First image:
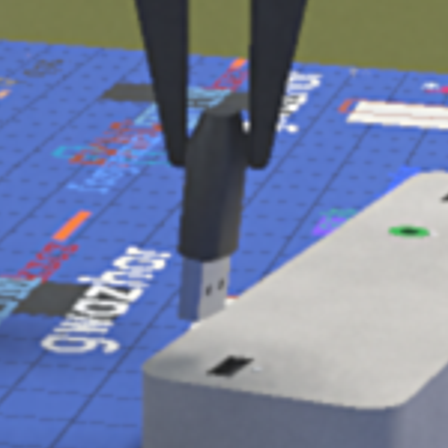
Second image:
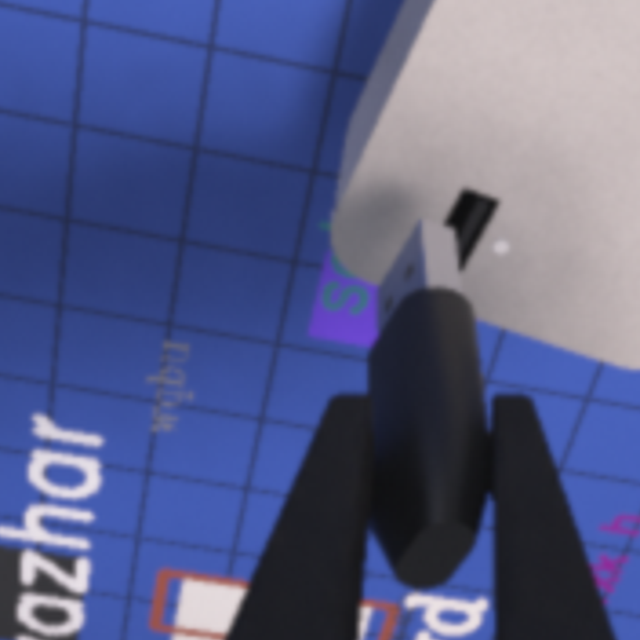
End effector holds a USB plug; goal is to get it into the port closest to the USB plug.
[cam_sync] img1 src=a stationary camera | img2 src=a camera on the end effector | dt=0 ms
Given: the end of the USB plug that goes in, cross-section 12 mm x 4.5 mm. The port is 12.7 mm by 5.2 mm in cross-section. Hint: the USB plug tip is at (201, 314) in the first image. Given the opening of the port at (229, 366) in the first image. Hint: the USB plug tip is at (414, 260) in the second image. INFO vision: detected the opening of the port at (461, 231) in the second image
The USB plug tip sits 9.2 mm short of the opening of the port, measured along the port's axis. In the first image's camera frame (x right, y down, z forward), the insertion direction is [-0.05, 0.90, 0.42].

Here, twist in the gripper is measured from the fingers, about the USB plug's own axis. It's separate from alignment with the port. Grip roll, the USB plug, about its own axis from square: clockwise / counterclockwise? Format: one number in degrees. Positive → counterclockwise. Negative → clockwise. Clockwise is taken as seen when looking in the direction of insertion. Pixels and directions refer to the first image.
-28
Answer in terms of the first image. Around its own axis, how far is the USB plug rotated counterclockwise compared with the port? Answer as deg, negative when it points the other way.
-4
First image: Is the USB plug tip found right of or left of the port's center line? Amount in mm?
Left, 5.5 mm
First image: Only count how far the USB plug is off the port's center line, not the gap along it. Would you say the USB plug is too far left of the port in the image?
Yes
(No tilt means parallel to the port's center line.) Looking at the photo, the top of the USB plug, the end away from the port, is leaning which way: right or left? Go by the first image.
right
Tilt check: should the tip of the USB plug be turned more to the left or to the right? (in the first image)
right
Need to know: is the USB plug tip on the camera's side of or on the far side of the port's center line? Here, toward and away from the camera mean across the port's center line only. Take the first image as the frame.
Far side
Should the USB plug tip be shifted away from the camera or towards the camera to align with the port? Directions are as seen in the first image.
Towards
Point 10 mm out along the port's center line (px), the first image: (230, 315)
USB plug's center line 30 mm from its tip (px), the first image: (217, 157)
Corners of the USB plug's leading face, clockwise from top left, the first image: (176, 318), (204, 304), (225, 309), (197, 324)
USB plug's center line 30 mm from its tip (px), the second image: (429, 473)
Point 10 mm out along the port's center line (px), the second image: (461, 285)
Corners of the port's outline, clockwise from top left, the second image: (462, 186), (501, 200), (461, 274), (423, 261)
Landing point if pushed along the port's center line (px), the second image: (418, 211)
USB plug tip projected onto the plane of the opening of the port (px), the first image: (200, 361)
